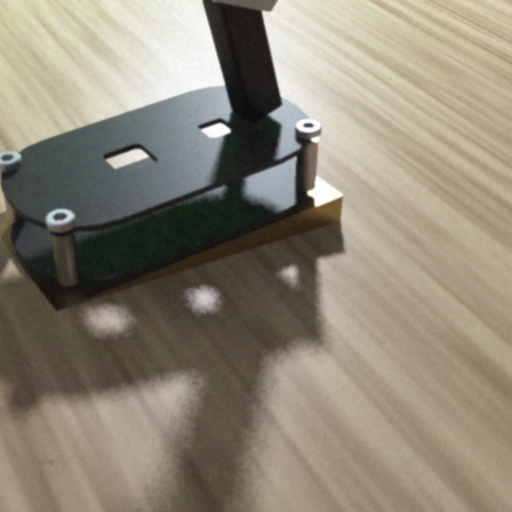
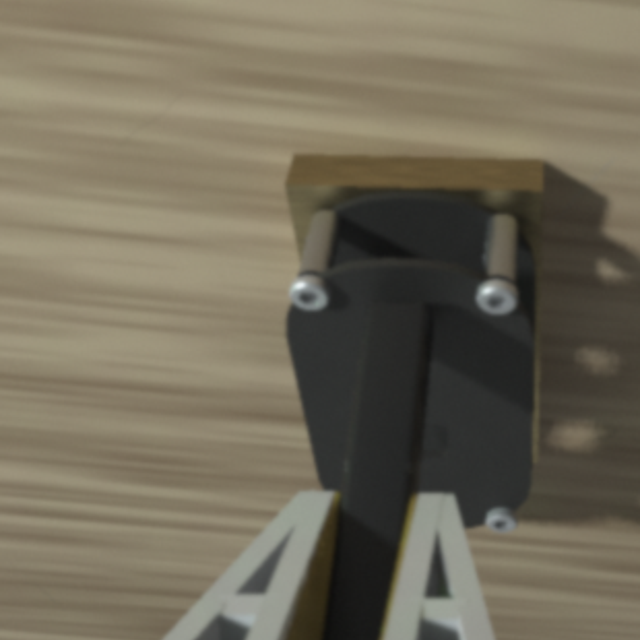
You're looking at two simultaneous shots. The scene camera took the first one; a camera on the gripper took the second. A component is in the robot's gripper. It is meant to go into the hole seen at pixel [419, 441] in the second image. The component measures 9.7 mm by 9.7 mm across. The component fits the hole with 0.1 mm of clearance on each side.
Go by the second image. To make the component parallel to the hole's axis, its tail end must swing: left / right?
left

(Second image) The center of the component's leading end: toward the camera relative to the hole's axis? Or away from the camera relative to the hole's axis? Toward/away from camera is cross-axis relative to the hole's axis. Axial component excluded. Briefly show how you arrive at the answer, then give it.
The second image: tip at (401, 315), hole at (419, 441)
The first image: tip at (256, 107), hole at (130, 158)
Let g be the gap along the axis, d the offset away from the second image's camera, and s the offset to the right in the second image
s ≈ -5.9 mm
In the second image it looks -18.4 mm out along the axis: 0.83 g + 0.56 d + 0.01 s = -18.4
In the first image it looks 31.4 mm across the axis (right is positive): -0.96 d + 0.3 s = 31.4
Solving: g = 1.2 mm, d = -34.6 mm
So: toward

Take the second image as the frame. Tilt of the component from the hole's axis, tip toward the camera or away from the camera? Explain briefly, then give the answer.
If it were straight, the component would be seen about 50° from end-on
It's seen about 64° from end-on
Its tail end leans 64 - 50 = 14° away from the camera, so its tip points toward the camera
So: toward
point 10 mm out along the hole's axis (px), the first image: (126, 119)
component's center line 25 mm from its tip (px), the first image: (234, 17)
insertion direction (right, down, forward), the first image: [0.07, 0.77, 0.63]
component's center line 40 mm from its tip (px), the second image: (370, 586)
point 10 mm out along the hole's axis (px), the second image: (413, 491)
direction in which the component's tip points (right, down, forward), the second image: [0.02, -0.83, 0.56]
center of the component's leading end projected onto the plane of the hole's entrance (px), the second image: (402, 308)
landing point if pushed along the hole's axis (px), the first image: (256, 112)

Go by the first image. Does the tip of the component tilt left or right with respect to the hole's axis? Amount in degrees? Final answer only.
right, 12°
